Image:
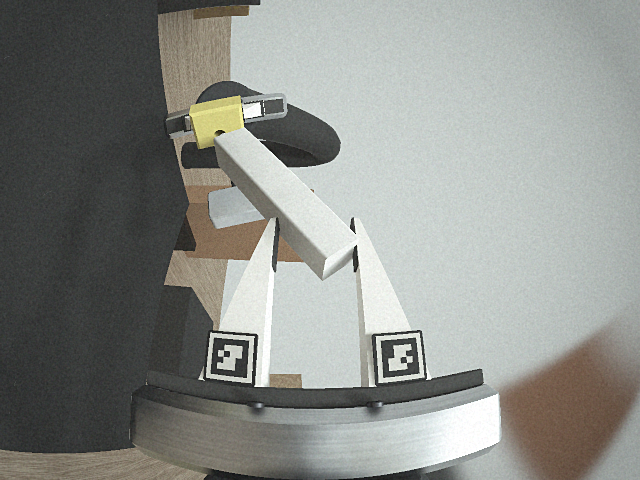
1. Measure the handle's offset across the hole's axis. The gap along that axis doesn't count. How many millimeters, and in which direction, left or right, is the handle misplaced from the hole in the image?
2.2 mm, right
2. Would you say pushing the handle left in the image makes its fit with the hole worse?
No
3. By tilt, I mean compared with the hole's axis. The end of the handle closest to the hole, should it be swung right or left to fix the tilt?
It should be swung right.
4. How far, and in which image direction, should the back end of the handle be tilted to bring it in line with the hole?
20.5° to the left
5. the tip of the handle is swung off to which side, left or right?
left
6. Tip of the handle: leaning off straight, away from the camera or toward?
Away
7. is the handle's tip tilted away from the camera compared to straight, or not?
yes
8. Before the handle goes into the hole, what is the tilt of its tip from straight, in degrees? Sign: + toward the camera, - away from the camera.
-6.1°
